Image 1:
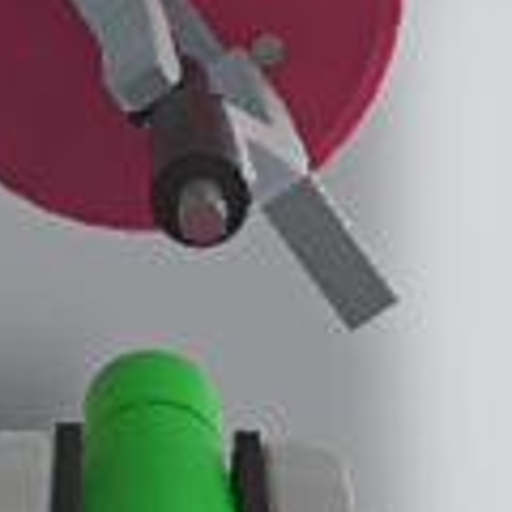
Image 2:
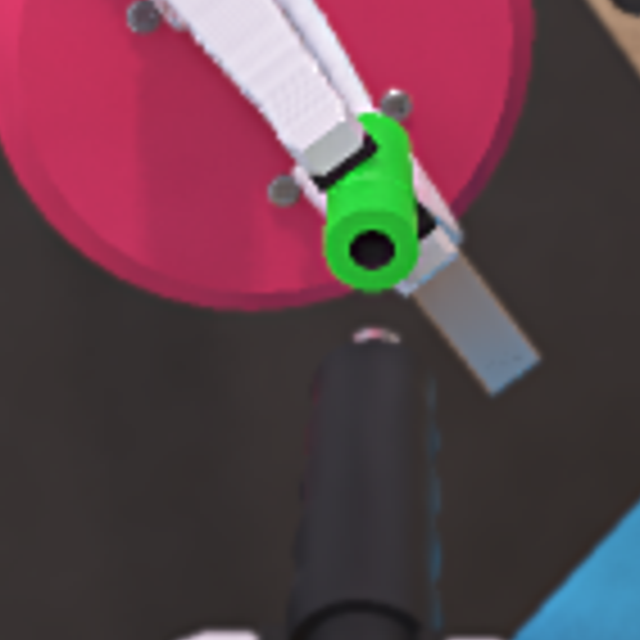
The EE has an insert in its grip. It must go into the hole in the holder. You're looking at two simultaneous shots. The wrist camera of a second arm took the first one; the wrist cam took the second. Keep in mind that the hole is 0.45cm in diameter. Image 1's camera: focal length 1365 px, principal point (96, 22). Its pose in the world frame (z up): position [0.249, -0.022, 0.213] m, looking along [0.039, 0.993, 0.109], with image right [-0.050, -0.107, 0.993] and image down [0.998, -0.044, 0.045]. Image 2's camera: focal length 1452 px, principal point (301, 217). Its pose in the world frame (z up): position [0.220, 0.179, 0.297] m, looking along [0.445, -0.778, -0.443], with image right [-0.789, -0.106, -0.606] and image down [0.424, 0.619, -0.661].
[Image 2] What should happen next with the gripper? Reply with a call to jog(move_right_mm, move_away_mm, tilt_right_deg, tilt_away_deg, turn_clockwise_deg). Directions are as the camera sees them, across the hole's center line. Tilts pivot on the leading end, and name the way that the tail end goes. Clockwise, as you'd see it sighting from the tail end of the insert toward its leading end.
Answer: jog(-0.1, 6.4, 2, 0, 0)
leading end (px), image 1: (203, 221)
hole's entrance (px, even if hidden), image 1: (150, 411)
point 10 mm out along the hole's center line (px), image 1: (146, 346)
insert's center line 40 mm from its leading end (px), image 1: (187, 110)
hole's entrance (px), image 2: (372, 250)
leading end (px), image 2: (375, 348)
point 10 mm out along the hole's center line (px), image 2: (373, 302)
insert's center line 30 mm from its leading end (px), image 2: (363, 616)
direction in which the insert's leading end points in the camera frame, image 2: [0.07, -0.46, 0.89]
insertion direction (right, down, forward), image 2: [0.03, -0.46, 0.89]
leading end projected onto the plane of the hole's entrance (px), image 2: (371, 191)
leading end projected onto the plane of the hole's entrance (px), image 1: (231, 366)
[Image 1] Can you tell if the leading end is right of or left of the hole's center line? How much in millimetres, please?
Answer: right, 5.9 mm
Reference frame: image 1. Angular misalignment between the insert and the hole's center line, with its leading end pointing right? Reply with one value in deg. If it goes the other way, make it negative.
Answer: -1
